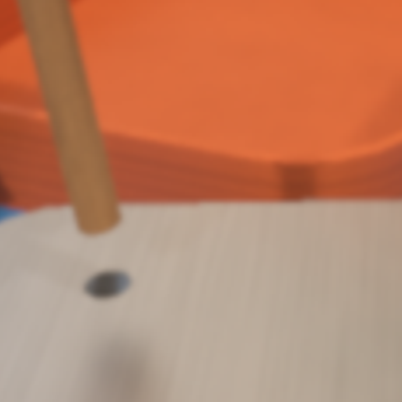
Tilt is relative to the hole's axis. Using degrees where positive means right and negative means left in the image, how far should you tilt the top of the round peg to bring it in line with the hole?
4°
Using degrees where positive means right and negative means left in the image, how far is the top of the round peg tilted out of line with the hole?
-4°
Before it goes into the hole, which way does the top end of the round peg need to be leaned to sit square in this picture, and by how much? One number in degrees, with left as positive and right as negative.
-4°
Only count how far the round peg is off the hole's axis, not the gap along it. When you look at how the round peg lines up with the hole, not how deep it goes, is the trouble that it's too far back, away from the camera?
No
